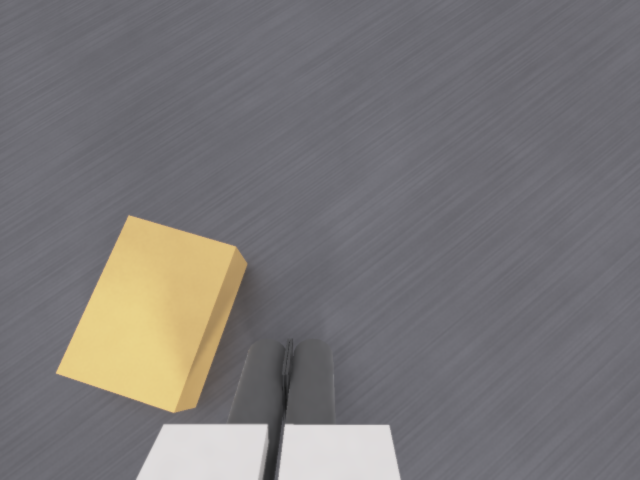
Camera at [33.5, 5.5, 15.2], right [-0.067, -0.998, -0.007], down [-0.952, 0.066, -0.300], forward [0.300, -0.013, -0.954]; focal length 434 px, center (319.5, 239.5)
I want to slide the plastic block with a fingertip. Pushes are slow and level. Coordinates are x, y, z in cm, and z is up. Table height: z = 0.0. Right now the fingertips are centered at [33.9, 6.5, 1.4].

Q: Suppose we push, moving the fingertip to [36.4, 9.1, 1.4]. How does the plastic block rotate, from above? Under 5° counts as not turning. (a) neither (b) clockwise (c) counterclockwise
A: c

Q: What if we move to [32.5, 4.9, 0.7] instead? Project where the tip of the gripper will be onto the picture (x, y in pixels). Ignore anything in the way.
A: [346, 408]
